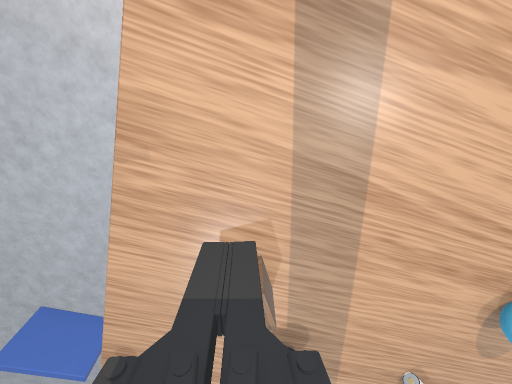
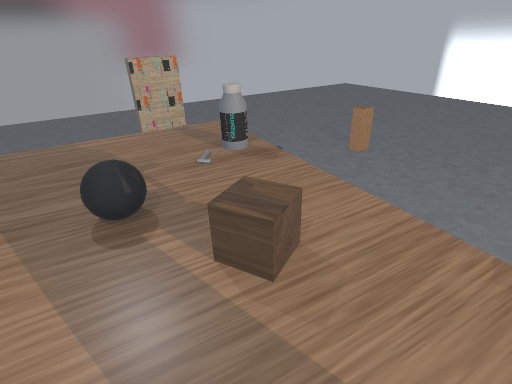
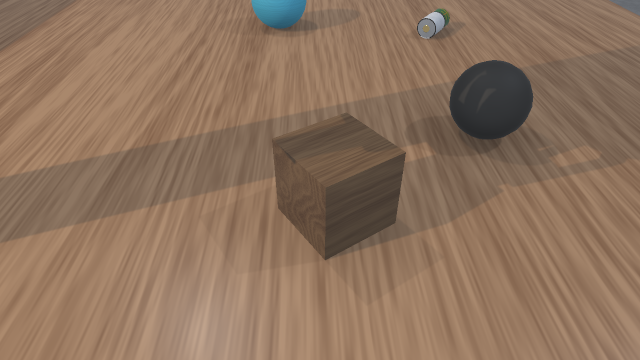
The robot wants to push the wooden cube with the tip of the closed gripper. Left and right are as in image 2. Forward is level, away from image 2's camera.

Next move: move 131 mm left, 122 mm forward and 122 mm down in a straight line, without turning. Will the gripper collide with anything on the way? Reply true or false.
true
